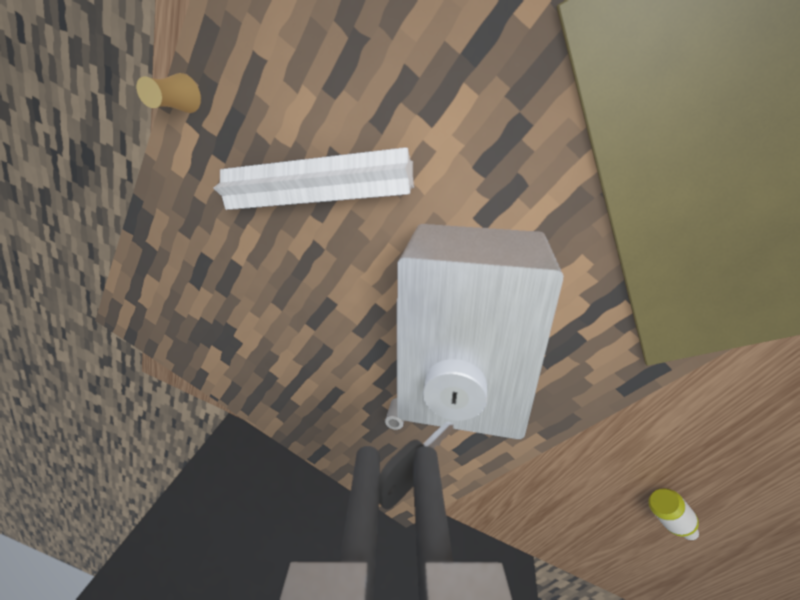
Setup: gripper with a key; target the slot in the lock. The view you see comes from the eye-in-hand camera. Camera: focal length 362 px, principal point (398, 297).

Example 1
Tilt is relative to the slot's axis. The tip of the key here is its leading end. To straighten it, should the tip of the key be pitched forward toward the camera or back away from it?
The tip should be pitched back away from the camera.
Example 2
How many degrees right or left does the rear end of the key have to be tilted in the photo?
32° right.
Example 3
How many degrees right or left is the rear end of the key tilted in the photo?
32° left.
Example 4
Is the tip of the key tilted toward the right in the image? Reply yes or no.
yes
